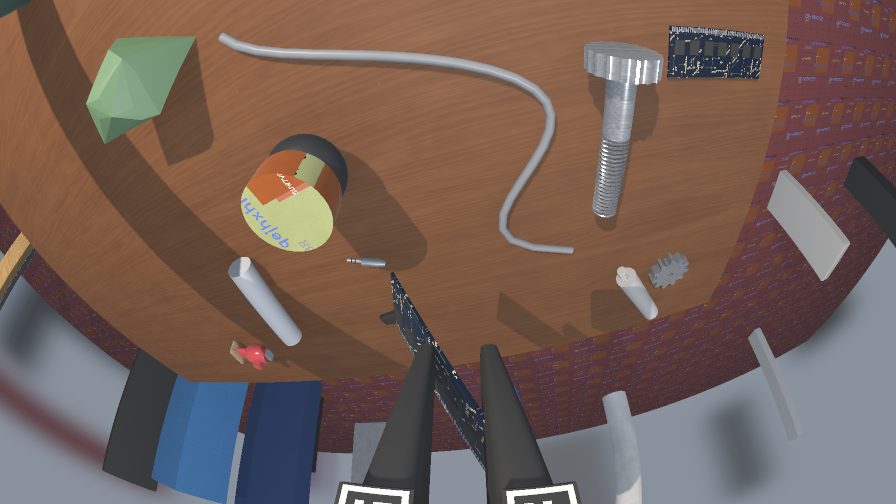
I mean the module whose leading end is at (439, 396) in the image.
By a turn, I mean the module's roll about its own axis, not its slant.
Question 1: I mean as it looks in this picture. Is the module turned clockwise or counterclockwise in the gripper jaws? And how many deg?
counterclockwise, 29.8 degrees

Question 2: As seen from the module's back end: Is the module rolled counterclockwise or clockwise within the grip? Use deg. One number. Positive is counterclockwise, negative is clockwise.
29.8

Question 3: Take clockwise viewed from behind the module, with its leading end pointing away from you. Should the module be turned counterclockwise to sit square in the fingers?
no
